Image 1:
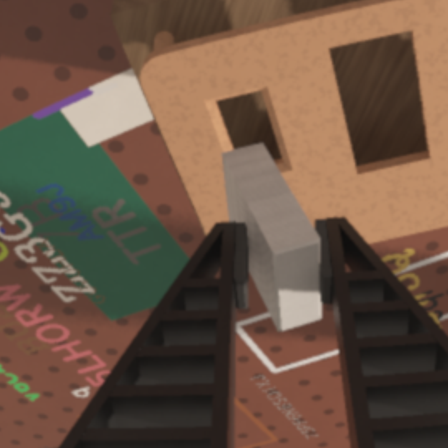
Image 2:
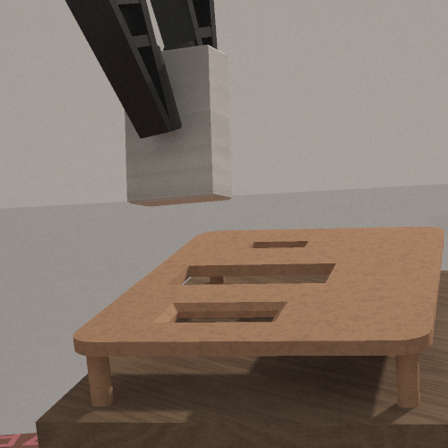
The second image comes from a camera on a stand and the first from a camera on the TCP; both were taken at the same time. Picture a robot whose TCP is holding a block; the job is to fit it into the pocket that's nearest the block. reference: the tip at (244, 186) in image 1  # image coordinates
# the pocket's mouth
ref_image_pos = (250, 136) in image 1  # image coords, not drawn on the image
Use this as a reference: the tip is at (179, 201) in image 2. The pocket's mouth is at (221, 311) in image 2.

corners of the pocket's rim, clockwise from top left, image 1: (214, 105), (261, 93), (284, 166), (240, 176)
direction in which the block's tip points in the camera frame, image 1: [-0.40, -0.57, 0.72]
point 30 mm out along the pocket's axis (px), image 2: (211, 188)
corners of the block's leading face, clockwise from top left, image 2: (130, 203), (212, 196), (229, 199), (149, 206)
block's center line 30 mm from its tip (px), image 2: (175, 75)
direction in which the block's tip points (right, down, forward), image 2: [0.04, 1.00, -0.06]
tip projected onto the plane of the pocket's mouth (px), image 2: (189, 312)
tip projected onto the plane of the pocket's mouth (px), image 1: (241, 114)
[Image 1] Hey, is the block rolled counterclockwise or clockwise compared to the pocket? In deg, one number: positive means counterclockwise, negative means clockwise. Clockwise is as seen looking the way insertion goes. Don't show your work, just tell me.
-12.0
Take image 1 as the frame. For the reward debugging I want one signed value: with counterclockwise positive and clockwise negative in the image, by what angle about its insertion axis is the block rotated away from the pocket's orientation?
-12.0°
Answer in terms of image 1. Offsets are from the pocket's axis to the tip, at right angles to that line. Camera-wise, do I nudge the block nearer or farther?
farther
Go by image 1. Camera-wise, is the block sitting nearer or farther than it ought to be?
nearer
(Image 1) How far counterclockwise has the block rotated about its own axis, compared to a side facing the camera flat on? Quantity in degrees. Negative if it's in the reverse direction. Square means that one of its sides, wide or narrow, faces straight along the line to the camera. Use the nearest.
-17.6
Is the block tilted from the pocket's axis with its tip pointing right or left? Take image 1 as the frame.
left
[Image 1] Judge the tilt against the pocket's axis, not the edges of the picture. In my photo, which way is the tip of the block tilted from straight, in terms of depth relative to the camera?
Away from the camera
